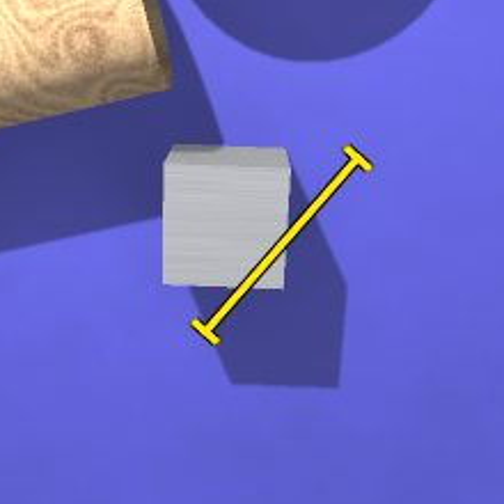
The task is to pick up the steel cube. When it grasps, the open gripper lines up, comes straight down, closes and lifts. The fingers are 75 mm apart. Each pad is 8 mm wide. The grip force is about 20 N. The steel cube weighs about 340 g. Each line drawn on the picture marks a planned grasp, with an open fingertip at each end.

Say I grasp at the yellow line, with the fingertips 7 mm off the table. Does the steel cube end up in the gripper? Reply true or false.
false
